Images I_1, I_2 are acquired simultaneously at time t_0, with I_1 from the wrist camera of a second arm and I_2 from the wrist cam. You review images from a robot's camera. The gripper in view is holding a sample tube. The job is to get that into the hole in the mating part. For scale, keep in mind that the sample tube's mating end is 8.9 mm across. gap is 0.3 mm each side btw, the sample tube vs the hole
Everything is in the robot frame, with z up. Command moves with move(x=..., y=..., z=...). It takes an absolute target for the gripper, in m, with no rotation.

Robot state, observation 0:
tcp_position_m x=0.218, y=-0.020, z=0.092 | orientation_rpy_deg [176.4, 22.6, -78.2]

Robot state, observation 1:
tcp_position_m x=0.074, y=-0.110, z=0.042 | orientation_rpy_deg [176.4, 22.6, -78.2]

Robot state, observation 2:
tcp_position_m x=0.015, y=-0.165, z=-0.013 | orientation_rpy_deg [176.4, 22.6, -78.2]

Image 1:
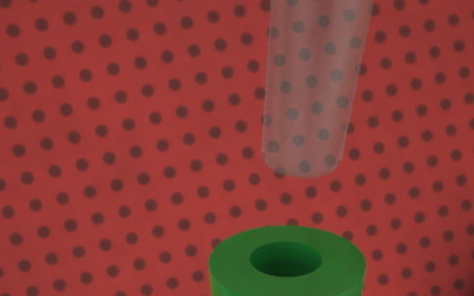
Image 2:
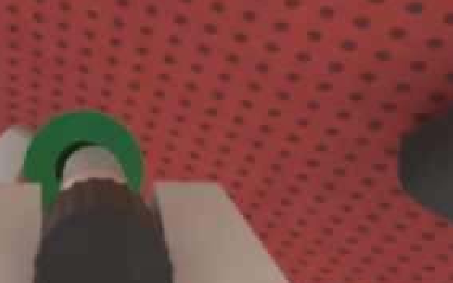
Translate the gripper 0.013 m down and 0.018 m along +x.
move(x=0.033, y=-0.165, z=-0.026)
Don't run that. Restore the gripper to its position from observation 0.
move(x=0.218, y=-0.020, z=0.092)
